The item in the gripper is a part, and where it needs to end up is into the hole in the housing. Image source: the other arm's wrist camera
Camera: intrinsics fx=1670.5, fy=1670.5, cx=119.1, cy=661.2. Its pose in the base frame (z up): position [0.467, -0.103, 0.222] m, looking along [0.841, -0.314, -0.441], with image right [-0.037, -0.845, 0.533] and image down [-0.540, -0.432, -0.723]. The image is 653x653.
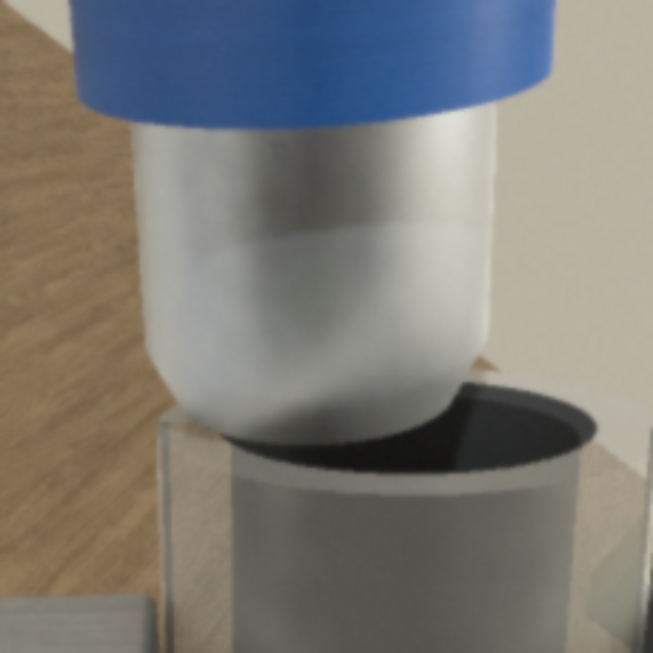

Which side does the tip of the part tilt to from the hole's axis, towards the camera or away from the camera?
Away
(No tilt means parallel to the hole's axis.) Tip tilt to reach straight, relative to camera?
7° toward the camera.
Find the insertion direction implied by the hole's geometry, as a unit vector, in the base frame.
[-0.18, -0.55, -0.82]
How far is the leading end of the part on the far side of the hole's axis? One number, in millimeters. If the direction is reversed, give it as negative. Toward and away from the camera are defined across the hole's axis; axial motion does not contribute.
2.4
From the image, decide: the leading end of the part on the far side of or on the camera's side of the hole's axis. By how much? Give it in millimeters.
2.4 mm to the far side
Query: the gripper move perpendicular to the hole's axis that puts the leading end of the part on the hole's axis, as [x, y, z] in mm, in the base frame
[-3.2, -3.6, 3.1]
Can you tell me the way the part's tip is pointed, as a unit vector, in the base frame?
[-0.06, -0.59, -0.80]
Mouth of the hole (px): (403, 422)
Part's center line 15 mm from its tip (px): (311, 132)
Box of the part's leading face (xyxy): [180, 346, 452, 444]
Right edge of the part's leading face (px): (453, 389)
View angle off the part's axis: 69 degrees
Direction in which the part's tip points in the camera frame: [0.07, 0.87, 0.49]
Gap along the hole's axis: 1.2 mm
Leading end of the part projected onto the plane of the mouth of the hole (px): (315, 411)
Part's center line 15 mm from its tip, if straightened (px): (318, 126)
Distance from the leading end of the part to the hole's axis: 5.7 mm
